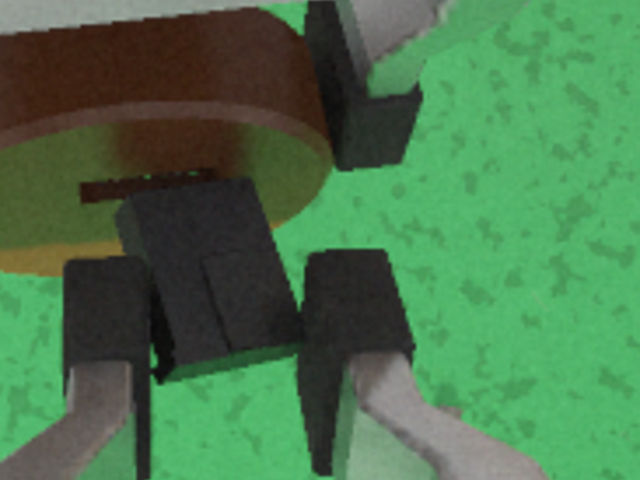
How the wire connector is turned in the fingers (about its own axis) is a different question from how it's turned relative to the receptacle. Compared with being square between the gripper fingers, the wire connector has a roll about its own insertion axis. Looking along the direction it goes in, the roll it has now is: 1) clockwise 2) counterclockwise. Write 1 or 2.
1
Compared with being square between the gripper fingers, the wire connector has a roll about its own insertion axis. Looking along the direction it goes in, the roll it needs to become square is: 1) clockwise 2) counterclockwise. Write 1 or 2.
2
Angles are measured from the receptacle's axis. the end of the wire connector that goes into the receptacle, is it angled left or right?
left
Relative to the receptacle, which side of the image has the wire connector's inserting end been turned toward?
Left
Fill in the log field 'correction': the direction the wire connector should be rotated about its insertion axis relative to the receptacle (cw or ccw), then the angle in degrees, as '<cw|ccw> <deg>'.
ccw 19
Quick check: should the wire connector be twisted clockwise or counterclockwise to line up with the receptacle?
counterclockwise
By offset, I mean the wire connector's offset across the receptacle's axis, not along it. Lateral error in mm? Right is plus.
4 mm
